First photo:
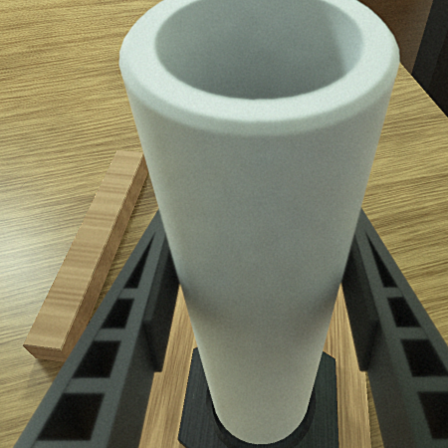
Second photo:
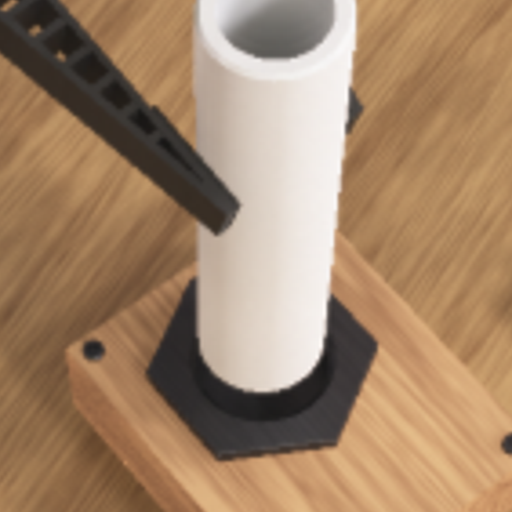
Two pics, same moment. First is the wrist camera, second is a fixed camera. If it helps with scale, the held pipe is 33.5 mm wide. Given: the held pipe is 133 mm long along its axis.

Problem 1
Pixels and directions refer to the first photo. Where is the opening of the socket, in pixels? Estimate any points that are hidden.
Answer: (260, 396)

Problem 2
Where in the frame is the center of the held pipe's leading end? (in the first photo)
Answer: (260, 390)

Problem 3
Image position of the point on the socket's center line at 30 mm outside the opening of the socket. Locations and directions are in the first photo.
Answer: (260, 366)

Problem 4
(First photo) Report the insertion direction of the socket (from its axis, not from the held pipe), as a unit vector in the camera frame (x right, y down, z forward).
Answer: [0.01, 0.65, 0.76]

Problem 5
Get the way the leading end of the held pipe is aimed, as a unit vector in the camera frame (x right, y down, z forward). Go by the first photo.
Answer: [0.00, 0.65, 0.76]

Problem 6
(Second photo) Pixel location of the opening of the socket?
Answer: (262, 356)

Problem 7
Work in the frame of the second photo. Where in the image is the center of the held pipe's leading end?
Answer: (261, 336)

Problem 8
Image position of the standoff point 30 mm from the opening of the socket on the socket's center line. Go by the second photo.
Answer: (265, 299)

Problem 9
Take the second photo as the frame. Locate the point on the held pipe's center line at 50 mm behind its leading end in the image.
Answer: (265, 233)

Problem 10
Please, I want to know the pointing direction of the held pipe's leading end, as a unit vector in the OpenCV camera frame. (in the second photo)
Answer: [0.02, 0.37, 0.93]

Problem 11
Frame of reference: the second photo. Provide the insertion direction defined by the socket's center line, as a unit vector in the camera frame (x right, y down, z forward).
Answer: [0.02, 0.37, 0.93]

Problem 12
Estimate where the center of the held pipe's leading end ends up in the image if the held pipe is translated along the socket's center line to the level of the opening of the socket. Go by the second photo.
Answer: (260, 354)

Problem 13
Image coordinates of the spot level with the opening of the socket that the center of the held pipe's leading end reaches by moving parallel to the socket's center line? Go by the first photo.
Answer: (261, 399)

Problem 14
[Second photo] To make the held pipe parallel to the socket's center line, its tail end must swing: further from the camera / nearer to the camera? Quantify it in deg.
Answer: 0 deg

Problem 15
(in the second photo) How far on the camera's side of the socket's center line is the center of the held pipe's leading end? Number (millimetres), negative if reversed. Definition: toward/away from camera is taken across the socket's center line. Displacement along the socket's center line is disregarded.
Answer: -1

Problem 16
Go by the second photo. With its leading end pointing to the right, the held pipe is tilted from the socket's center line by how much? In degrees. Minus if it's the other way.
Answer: 0

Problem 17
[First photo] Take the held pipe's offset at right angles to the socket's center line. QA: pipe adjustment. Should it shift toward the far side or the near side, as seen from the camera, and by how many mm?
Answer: Far side, 1 mm

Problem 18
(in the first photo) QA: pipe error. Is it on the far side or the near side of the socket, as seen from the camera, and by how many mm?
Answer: Near side, 1 mm
